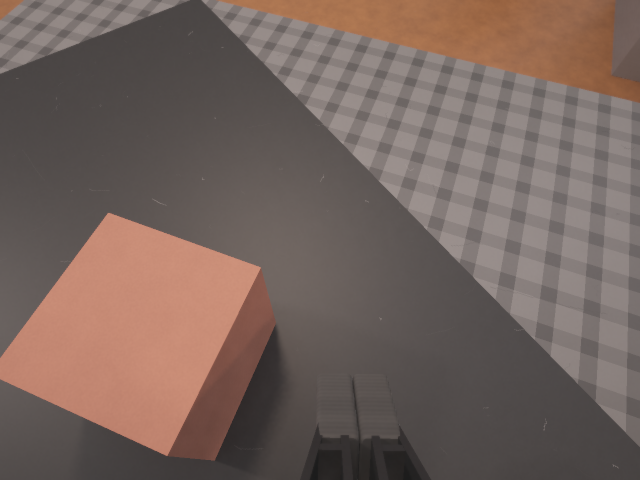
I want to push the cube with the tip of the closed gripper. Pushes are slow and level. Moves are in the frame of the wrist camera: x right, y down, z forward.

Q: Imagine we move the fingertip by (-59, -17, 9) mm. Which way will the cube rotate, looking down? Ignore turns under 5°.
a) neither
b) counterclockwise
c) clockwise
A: a

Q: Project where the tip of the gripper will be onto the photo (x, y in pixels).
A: (163, 330)

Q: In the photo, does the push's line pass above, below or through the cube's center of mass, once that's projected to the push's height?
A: Through it
